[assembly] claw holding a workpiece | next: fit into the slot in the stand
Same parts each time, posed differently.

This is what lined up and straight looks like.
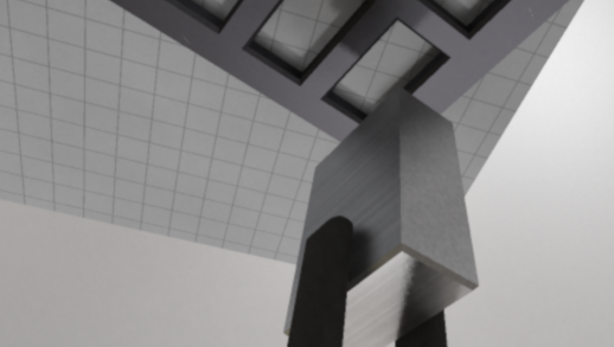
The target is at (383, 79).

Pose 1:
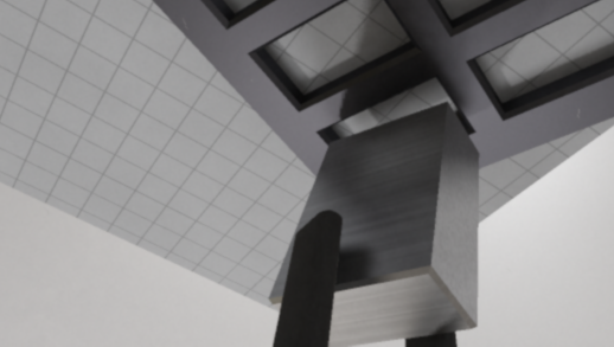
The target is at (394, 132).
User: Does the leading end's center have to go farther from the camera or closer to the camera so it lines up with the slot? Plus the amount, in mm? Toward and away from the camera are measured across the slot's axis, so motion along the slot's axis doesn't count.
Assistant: Farther, 1.8 mm
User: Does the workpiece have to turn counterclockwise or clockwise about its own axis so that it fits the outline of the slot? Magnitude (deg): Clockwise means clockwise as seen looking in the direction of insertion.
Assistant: Counterclockwise, 2°
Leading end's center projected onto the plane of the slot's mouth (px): (403, 127)
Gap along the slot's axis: 7.2 mm

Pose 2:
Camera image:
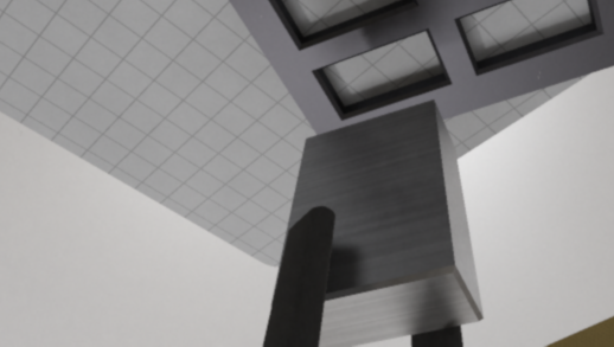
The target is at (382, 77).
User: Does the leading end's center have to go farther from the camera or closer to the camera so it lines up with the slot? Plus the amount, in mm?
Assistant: 0.0 mm
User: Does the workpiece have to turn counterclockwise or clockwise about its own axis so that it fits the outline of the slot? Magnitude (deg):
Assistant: Counterclockwise, 1°
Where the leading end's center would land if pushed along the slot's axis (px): (383, 77)
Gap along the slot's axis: 29.0 mm

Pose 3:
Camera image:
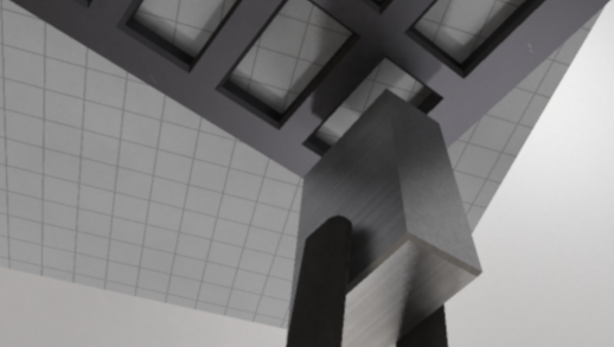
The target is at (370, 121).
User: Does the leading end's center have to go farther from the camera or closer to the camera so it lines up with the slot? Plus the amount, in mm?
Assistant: Farther, 0.3 mm
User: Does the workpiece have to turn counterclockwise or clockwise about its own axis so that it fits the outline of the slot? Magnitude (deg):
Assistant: 0°
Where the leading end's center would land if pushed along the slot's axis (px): (371, 121)
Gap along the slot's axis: 12.5 mm

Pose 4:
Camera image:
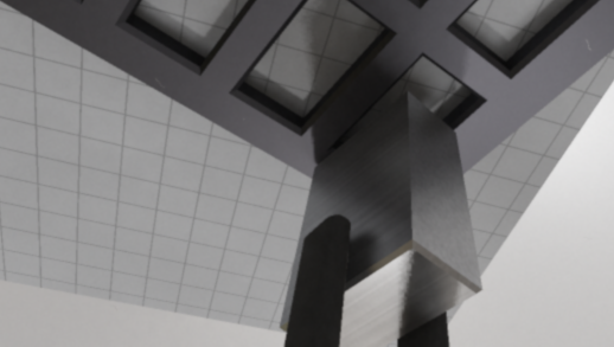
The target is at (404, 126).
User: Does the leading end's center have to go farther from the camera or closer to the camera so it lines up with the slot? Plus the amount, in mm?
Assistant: Closer, 6.3 mm
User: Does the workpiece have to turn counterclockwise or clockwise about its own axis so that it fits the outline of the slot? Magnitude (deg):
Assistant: Counterclockwise, 5°
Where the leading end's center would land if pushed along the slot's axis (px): (383, 146)
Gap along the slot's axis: 0.6 mm

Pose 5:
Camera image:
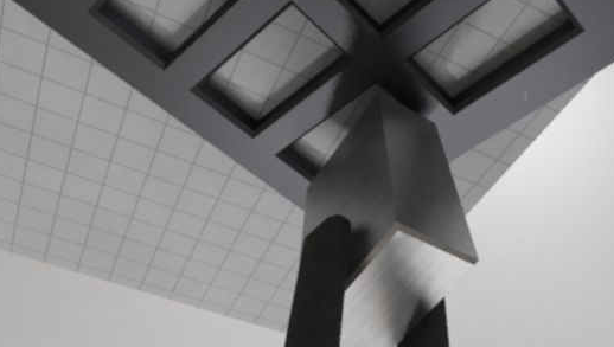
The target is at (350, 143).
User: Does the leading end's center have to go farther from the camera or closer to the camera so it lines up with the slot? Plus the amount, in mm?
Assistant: Farther, 1.4 mm
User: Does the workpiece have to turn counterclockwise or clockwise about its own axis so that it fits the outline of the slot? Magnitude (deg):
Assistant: Clockwise, 14°
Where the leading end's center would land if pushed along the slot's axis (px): (370, 140)
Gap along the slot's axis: 5.4 mm

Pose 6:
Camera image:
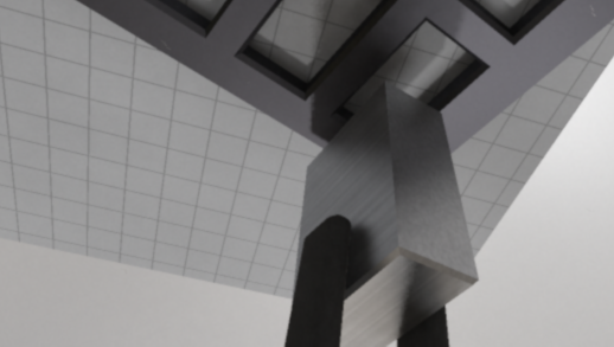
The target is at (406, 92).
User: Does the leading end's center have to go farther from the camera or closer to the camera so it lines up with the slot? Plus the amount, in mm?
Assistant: Closer, 10.1 mm
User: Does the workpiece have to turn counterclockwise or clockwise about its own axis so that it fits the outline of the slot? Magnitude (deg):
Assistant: Clockwise, 3°
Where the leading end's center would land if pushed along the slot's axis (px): (372, 123)
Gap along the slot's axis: 6.2 mm

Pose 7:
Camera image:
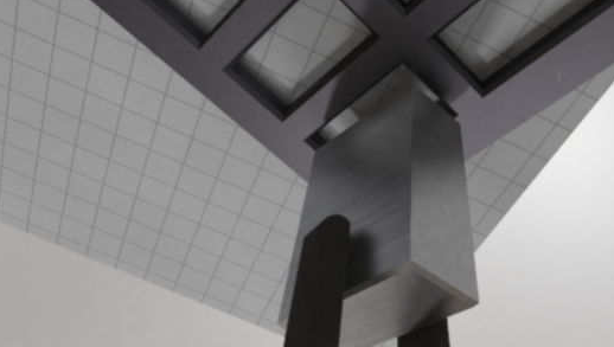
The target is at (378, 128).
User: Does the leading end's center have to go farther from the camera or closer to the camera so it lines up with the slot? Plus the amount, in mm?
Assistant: Farther, 2.6 mm
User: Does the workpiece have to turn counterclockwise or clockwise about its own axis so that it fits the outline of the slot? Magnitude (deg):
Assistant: Counterclockwise, 1°
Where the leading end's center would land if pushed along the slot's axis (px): (387, 122)
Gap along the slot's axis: 6.2 mm
